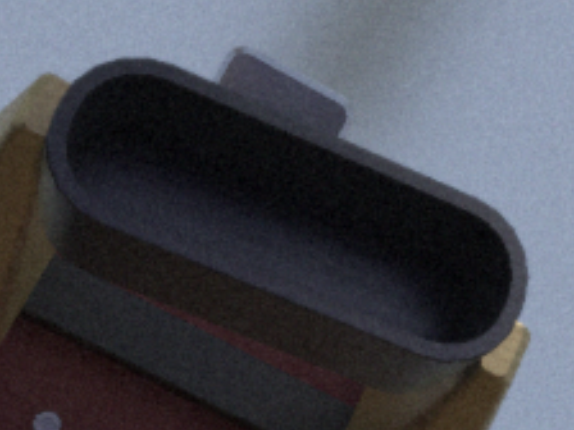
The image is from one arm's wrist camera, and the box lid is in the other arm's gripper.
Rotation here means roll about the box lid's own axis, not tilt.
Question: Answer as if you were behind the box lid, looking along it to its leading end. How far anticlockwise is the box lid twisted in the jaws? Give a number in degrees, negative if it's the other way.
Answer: -5

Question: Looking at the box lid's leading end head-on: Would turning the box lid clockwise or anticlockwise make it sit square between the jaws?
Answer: Clockwise

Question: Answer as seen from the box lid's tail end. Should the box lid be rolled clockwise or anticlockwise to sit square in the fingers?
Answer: Anticlockwise

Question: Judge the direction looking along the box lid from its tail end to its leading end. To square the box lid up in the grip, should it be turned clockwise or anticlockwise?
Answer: Anticlockwise
